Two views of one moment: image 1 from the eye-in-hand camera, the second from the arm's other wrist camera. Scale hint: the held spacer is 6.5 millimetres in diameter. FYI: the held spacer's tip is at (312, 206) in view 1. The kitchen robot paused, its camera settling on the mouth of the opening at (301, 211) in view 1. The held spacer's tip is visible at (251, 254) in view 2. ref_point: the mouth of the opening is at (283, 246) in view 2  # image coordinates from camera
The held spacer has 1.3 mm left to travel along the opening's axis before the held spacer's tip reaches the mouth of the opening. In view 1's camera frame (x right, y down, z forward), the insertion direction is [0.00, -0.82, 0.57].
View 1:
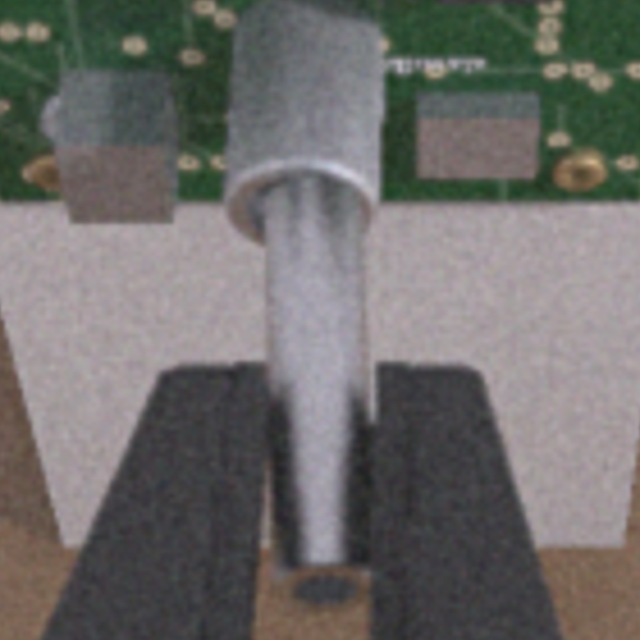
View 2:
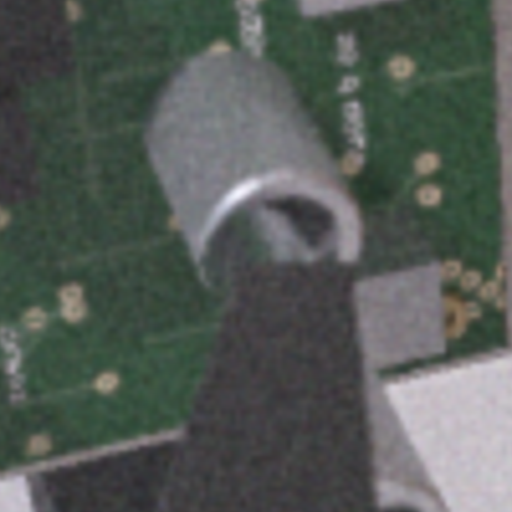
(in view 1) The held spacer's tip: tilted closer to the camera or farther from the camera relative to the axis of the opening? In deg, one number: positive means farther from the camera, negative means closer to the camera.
0.3

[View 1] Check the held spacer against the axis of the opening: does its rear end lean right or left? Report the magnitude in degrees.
right, 3.1 deg

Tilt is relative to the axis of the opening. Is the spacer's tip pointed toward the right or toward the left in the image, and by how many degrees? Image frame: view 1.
Toward the left, 3.1°

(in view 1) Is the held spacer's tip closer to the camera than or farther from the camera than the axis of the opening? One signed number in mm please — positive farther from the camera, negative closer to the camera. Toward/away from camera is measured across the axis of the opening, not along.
-2

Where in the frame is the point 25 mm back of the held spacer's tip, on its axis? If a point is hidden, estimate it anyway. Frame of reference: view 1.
(323, 531)

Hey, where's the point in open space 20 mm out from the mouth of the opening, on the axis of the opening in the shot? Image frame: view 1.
(291, 463)

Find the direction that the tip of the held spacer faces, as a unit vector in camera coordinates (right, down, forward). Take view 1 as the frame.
[-0.05, -0.82, 0.57]

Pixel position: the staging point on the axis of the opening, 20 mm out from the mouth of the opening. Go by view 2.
(378, 441)

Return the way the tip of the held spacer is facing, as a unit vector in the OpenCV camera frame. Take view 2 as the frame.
[-0.30, -0.52, 0.80]

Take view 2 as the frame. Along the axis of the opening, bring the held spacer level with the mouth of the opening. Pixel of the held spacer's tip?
(246, 243)

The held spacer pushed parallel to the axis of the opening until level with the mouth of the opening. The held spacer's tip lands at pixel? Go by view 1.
(313, 191)
